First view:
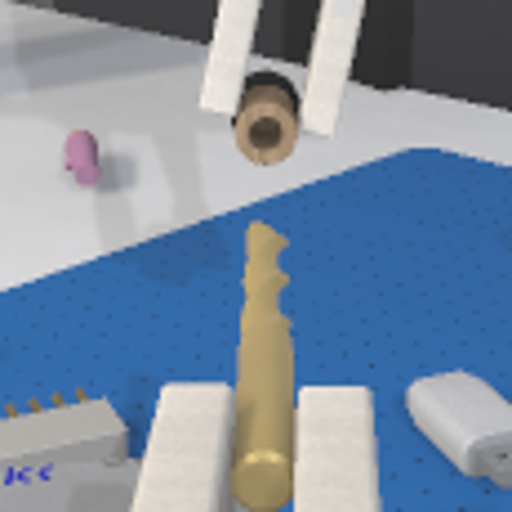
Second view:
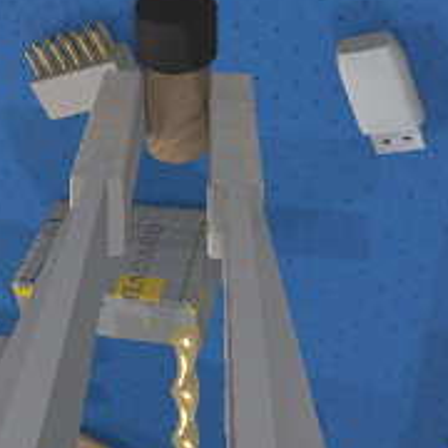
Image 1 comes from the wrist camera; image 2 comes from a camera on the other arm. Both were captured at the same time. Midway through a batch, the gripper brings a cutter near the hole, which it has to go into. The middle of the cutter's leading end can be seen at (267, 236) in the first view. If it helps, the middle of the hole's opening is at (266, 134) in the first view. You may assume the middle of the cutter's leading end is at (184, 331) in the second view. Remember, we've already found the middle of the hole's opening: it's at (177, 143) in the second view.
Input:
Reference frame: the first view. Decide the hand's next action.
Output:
Shift the cutter 4 mm toward the top of the picture. Then guide it straight in.
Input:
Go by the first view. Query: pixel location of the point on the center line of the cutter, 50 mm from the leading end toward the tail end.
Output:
(265, 353)
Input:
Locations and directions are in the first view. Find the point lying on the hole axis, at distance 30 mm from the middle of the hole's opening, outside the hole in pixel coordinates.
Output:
(267, 169)
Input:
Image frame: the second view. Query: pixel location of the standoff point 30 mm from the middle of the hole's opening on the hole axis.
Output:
(179, 253)
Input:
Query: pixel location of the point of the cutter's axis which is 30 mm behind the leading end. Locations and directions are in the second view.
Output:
(185, 416)
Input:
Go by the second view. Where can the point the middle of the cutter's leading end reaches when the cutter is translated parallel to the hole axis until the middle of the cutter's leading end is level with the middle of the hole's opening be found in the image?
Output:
(182, 131)
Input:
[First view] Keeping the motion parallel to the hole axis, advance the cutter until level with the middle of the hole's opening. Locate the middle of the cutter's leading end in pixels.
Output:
(265, 154)
